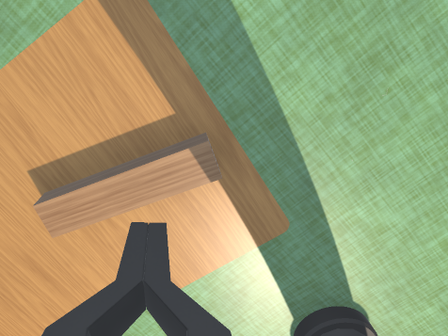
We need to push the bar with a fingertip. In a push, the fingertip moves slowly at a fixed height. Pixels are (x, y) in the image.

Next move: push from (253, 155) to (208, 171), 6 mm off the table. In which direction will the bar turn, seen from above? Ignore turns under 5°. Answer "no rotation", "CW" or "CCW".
no rotation
